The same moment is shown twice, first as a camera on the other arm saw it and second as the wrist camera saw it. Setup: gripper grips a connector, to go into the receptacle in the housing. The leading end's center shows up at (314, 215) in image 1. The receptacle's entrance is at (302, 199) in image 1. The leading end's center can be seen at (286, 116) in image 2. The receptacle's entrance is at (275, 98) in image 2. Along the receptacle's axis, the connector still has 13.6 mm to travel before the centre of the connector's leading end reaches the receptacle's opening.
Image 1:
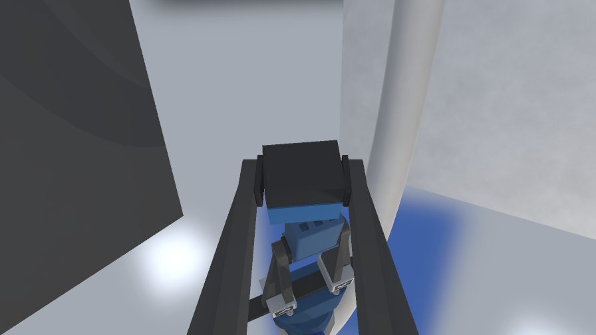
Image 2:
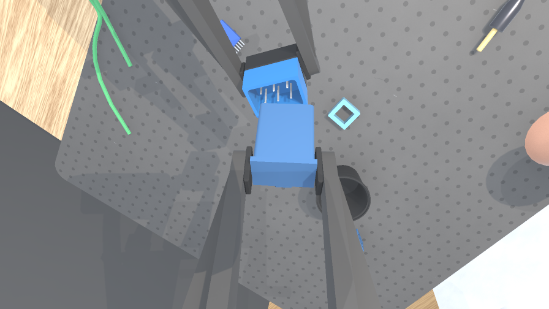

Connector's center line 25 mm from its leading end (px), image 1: (310, 237)

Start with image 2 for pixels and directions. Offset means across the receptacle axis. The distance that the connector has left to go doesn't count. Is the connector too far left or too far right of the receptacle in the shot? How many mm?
Right, 5 mm

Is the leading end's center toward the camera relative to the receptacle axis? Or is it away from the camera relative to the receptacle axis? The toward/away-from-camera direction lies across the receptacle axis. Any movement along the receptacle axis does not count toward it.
Toward

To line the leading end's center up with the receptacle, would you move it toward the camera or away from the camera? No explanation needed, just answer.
Away
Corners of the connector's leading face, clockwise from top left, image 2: (259, 102), (314, 104), (311, 129), (261, 127)

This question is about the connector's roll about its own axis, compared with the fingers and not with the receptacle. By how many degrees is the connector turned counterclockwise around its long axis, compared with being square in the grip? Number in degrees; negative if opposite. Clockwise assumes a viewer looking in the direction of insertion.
0
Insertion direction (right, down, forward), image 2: [0.02, -0.79, 0.61]
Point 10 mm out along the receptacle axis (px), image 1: (301, 210)
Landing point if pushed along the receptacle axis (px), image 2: (286, 94)
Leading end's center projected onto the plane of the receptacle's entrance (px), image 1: (316, 200)

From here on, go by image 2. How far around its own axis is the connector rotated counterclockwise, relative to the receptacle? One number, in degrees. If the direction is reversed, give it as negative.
-17

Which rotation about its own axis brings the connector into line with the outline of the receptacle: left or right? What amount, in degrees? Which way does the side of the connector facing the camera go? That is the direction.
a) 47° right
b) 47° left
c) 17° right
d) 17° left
d
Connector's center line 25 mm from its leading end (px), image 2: (283, 166)
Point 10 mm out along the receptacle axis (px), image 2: (275, 114)
